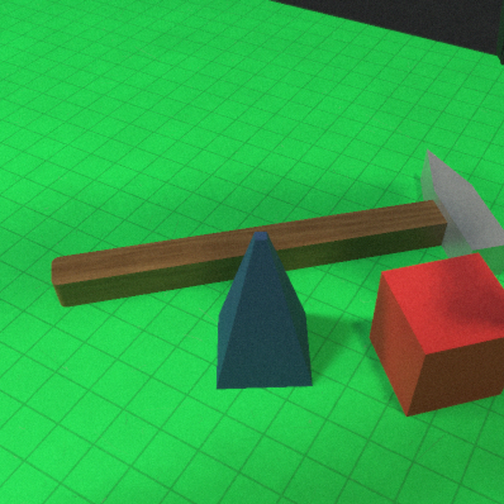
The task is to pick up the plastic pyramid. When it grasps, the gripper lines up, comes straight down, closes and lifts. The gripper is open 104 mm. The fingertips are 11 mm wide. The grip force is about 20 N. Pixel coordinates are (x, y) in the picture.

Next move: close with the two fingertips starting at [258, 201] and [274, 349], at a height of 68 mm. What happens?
It's held firmly, and lifts cleanly.
